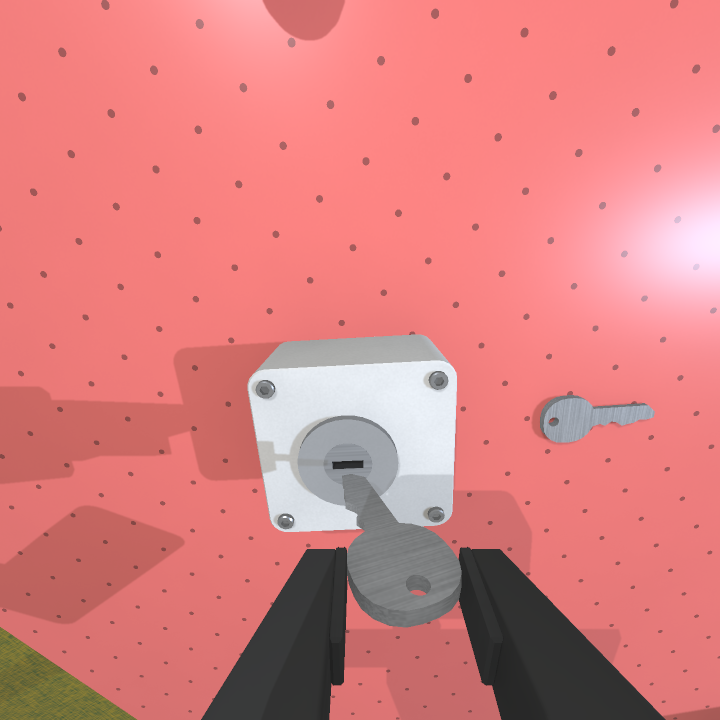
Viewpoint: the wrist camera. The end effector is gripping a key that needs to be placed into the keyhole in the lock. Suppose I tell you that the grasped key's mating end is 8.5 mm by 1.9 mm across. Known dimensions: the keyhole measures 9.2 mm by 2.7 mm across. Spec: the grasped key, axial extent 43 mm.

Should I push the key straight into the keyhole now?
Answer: Not yet. Tilt the key's back end 19° to the left and 10° further from the camera, pivoting on its tip. Roll it 3° anticlockwise, as seen from its back end. Shift the key 1.3 mm further from the camera. Then guide it straight in.
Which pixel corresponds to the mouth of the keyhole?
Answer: (347, 464)
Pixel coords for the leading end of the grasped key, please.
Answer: (346, 477)
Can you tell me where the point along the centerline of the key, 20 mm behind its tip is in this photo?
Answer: (374, 522)
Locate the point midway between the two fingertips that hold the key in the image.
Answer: (401, 566)
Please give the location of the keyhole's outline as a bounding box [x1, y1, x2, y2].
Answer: [332, 460, 363, 469]
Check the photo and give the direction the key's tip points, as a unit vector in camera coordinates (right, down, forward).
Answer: [-0.34, -0.15, 0.93]
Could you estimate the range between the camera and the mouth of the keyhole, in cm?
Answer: 10.3 cm
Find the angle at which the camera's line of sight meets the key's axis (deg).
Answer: 33
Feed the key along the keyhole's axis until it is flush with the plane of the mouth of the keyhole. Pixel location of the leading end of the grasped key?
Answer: (347, 460)
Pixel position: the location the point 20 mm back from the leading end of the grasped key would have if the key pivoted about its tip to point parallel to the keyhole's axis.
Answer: (343, 537)
